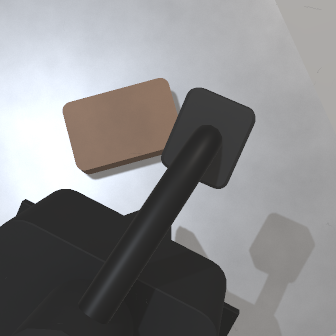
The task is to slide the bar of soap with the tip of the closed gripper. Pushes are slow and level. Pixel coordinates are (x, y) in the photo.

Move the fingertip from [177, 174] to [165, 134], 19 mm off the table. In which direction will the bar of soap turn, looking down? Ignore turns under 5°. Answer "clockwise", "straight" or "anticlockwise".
anticlockwise
